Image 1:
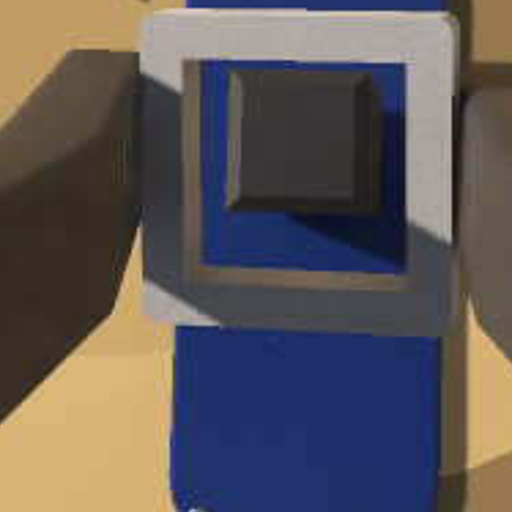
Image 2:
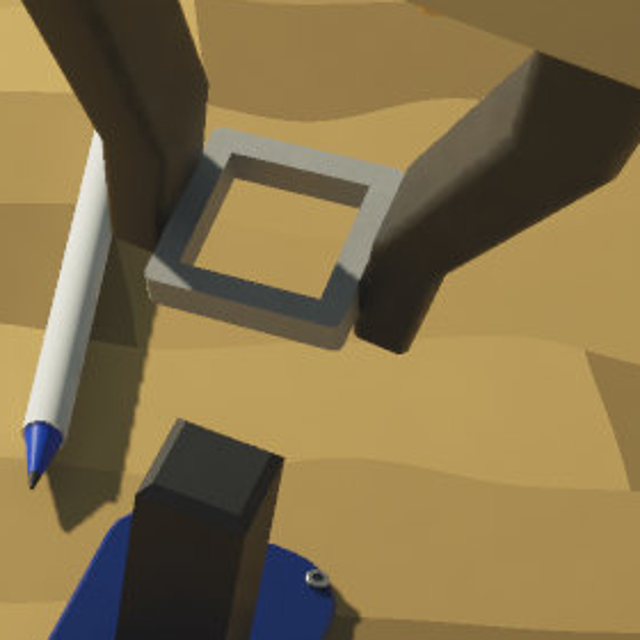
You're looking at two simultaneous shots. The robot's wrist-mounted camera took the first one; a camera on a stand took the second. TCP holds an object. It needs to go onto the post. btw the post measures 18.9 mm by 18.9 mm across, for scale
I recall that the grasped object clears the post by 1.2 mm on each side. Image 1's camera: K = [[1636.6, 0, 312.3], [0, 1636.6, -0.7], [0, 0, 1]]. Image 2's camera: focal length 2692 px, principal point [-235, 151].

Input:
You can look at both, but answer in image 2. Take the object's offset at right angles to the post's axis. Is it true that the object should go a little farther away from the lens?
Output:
Yes
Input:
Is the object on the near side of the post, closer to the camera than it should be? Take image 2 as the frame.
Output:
Yes
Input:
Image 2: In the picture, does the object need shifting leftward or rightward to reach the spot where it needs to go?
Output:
It needs shifting leftward.
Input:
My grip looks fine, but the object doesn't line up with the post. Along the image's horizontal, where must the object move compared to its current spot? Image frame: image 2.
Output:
To the left of it.
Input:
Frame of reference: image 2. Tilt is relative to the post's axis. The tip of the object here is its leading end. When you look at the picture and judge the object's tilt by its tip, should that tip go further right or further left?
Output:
The tip should go further left.
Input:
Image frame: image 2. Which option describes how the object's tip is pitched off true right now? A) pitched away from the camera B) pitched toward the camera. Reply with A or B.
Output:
A
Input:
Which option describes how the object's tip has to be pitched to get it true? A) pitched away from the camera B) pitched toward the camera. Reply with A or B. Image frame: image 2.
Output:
B
